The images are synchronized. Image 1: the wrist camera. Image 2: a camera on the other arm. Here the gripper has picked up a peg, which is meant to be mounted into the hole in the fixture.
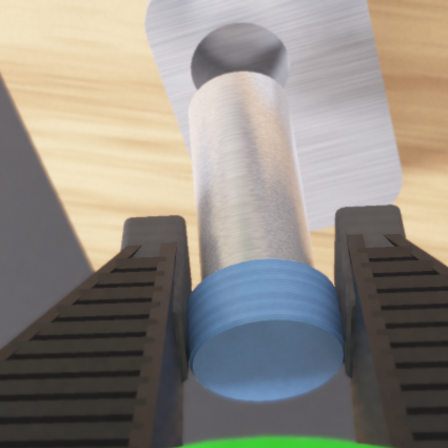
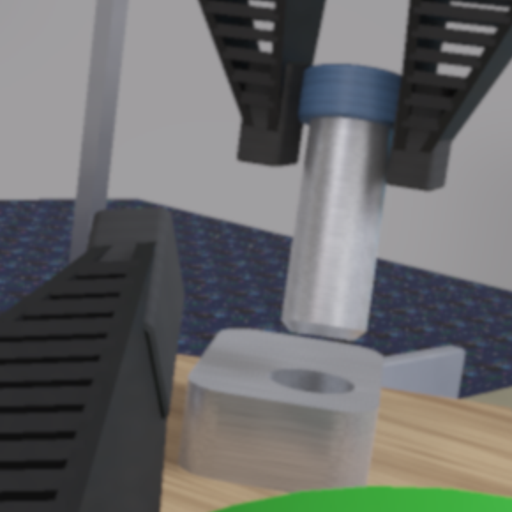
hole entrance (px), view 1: [240, 68]
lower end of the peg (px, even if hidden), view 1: [237, 102]
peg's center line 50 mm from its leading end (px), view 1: [266, 354]
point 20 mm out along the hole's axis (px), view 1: [241, 130]
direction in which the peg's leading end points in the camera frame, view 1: [-0.02, -0.80, 0.60]
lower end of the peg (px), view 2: [322, 335]
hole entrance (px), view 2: [311, 381]
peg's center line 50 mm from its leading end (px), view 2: [357, 83]
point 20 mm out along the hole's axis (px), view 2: [325, 281]
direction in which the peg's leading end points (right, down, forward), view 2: [-0.14, 0.99, -0.03]
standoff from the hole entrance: 9.1 mm
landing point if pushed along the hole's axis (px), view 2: [315, 380]
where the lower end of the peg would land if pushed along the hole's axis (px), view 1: [237, 75]
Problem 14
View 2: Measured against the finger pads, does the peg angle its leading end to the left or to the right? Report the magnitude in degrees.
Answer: right, 4 deg
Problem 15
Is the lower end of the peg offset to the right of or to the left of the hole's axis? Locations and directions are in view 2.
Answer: right
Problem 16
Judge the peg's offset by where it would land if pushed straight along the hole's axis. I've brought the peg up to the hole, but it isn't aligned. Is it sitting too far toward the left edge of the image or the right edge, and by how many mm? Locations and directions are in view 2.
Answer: The right edge, 0.8 mm
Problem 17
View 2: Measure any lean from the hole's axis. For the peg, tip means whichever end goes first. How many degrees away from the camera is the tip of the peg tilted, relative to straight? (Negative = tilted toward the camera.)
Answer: -13°
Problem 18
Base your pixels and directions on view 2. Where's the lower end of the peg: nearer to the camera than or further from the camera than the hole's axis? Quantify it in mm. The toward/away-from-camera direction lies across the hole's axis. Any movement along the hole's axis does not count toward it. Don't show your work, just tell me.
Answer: further, 1.0 mm
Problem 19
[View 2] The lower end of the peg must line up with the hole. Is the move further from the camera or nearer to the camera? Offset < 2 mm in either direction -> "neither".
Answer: neither
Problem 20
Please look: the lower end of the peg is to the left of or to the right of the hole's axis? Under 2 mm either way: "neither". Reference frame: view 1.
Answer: neither
